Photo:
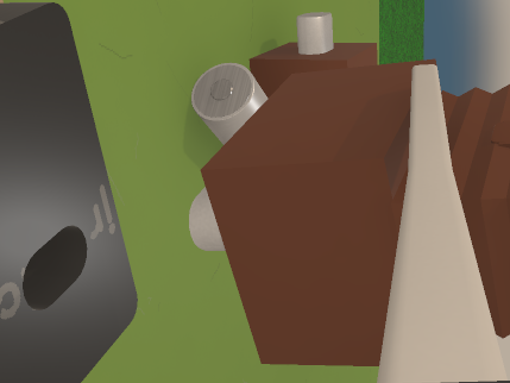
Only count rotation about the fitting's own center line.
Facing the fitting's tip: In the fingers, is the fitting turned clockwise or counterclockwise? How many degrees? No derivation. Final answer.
0°
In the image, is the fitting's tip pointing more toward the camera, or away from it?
away
